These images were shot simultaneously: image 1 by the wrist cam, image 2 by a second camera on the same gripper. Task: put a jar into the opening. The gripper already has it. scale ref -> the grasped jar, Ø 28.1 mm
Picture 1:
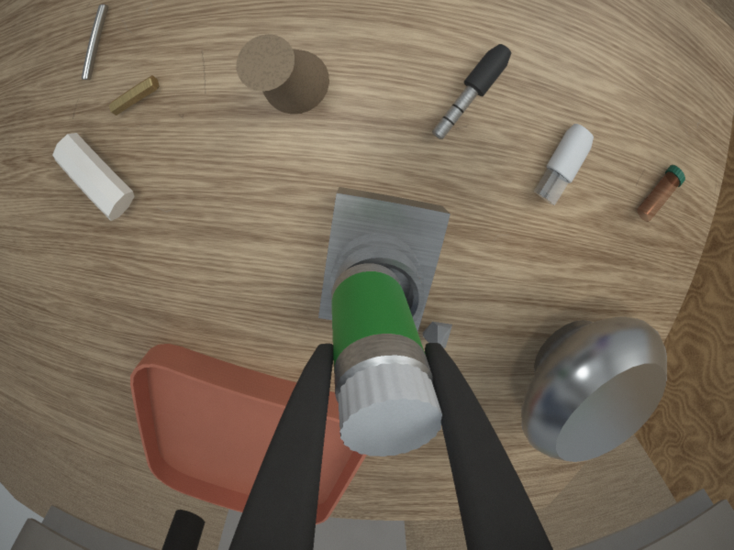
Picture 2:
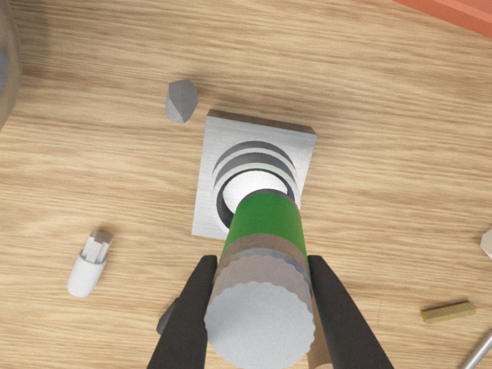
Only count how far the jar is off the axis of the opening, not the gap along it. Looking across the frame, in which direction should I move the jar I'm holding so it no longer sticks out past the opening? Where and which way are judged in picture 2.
To the left.

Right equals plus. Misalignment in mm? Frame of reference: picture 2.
4.5 mm

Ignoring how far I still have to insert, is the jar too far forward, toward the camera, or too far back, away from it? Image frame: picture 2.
It's too far back.

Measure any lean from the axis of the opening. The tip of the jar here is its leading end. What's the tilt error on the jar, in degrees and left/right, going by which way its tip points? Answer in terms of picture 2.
5° right

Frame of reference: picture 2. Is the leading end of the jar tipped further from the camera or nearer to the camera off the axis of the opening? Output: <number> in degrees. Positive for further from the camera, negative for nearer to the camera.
+6
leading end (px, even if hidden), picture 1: (366, 291)
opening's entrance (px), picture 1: (378, 300)
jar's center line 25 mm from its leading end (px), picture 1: (373, 331)
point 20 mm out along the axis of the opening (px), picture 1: (380, 327)
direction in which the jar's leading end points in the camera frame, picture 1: [-0.09, -0.49, 0.87]
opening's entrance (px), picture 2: (255, 205)
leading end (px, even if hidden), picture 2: (267, 217)
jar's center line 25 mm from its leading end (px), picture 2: (265, 245)
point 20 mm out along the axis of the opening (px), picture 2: (257, 229)
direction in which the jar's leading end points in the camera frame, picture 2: [0.09, -0.31, 0.95]
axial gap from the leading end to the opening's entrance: 0.0018 m
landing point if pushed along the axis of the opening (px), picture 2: (267, 215)
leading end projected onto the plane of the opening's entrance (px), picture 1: (366, 289)

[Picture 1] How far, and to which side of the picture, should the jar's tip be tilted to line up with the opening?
5° to the right

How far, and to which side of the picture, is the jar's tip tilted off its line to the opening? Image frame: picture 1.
5° to the left
